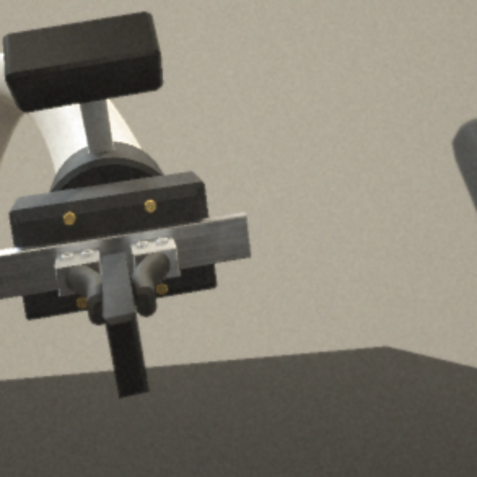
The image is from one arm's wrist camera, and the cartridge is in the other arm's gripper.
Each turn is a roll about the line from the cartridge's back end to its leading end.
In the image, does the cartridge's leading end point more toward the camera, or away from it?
toward
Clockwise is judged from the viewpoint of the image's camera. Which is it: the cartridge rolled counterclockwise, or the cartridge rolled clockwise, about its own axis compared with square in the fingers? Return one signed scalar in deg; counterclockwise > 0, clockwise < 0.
2
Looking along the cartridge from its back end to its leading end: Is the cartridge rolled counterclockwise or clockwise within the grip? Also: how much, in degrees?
clockwise, 2 degrees
